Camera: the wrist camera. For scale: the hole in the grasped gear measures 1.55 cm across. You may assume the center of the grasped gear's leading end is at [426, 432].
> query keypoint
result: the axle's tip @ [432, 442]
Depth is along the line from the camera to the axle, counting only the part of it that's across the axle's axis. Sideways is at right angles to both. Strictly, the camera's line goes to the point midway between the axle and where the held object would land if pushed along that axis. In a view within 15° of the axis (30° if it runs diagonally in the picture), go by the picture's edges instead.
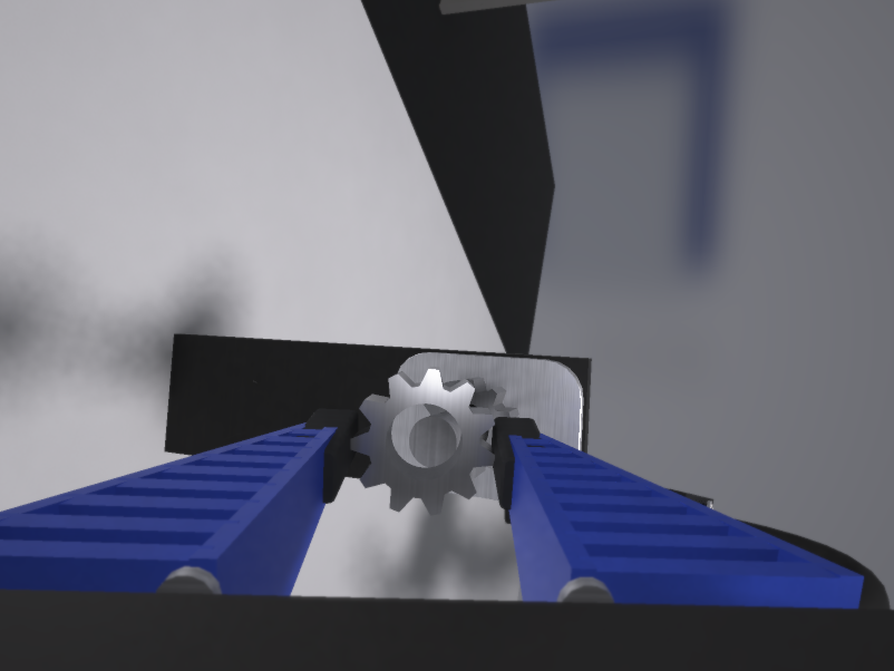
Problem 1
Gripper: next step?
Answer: Swing the grasped gear's back end 8.7° up in the image and 18.5° away from the camera, pivoting on its leading end. Move the grasped gear 2.6 mm down in the image and 6.3 mm away from the camera. Then slide it straight on.
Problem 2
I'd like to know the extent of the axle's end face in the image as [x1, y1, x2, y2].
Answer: [409, 416, 456, 468]
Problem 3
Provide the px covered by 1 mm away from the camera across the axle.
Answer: 3.7
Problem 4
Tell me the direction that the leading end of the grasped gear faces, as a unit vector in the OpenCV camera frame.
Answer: [-0.07, 0.04, 1.00]
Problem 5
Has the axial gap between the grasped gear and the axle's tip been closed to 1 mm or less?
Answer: No
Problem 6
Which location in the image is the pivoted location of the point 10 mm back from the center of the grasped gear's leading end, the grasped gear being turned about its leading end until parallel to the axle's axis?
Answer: [407, 439]
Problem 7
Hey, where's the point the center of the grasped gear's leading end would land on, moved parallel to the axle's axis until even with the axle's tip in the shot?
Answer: [450, 423]
